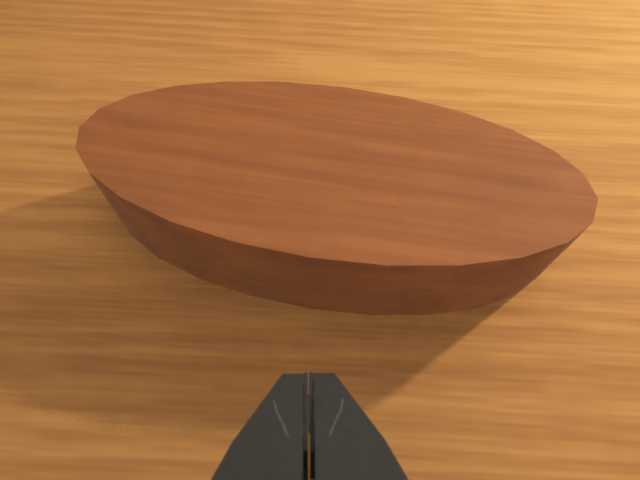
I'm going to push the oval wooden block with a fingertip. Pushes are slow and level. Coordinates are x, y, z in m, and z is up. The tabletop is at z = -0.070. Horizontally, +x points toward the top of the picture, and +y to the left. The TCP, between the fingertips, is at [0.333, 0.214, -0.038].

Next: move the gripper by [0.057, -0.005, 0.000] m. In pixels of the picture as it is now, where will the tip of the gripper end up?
[326, 211]

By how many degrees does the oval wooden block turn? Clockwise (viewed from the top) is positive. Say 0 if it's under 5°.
0
